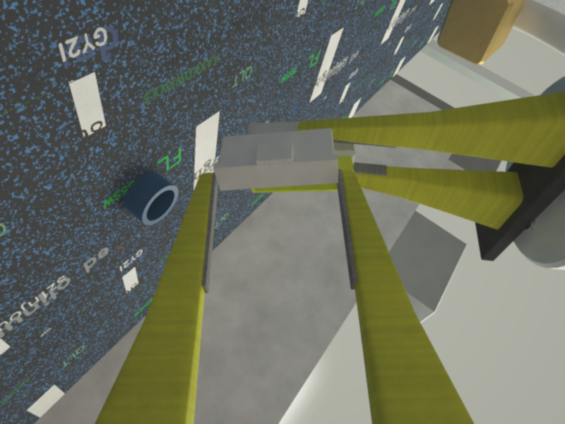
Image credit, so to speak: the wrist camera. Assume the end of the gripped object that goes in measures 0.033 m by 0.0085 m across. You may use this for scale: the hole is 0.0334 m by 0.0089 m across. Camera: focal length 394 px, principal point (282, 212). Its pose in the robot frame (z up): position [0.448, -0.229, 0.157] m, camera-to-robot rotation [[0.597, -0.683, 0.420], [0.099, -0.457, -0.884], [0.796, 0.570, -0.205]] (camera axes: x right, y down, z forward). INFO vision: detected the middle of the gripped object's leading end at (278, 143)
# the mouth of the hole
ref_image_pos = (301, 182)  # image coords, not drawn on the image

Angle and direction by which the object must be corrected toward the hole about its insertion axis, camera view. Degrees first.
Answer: 6° clockwise
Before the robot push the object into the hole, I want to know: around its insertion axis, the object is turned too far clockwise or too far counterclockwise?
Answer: Too far counterclockwise
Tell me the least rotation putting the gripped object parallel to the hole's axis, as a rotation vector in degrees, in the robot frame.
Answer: [5, 3, 5]
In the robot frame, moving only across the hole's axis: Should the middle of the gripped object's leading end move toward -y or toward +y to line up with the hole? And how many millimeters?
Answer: 20.6 mm -y
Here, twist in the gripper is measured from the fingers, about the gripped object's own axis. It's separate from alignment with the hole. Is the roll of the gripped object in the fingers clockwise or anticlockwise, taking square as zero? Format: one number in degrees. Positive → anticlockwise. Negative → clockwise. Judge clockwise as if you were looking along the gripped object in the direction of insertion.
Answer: 6
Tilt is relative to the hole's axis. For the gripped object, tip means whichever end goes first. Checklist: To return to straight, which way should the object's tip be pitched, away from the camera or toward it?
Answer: The tip should be pitched 8° toward the camera.
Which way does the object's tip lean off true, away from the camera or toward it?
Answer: Away
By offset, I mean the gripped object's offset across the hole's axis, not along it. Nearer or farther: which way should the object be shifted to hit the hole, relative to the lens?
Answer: Farther
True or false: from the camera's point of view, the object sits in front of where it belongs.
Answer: True
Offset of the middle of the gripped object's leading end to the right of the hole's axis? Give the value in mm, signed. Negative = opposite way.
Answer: -6.9
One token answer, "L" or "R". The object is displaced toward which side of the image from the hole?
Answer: L
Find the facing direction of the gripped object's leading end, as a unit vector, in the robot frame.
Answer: [0.80, -0.23, -0.55]
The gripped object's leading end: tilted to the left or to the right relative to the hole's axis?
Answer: right
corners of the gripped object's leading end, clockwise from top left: (222, 136), (332, 127), (332, 149), (228, 157)
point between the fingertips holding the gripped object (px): (277, 175)
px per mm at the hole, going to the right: 2.8
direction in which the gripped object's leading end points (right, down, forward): [0.02, -0.76, 0.65]
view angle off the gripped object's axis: 39°
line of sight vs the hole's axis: 53°
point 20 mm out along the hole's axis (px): (304, 231)
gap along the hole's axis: 1.2 mm
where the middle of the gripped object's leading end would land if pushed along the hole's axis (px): (278, 140)
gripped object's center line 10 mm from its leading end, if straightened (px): (278, 168)
